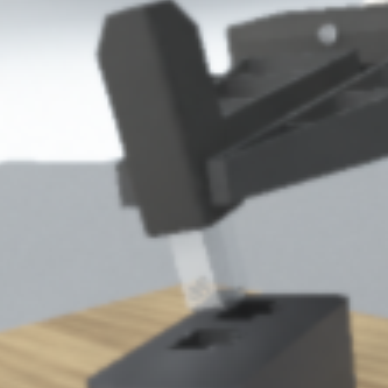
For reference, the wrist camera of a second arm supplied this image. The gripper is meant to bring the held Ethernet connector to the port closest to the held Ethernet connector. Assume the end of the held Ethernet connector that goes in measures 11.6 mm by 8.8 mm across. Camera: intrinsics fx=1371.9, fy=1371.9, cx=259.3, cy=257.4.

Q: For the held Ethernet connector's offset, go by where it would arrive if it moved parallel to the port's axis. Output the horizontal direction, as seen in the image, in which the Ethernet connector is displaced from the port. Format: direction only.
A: left

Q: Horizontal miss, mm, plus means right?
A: -5 mm

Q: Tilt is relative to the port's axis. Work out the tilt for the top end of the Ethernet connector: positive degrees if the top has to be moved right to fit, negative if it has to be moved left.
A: +8.6°
